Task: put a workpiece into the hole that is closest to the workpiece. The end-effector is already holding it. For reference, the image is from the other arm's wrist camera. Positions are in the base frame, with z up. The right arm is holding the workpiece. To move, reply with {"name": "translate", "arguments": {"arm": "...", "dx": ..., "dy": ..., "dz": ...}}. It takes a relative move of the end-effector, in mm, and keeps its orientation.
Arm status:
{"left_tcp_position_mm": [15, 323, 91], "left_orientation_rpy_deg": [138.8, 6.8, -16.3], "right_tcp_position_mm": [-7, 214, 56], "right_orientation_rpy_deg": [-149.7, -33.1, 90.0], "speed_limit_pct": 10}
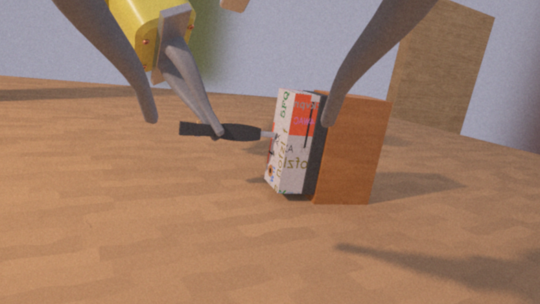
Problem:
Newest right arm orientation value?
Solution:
[-149.7, -33.1, 90.0]
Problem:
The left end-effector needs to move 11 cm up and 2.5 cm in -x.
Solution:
{"name": "translate", "arguments": {"arm": "left", "dx": -25, "dy": 0, "dz": 110}}
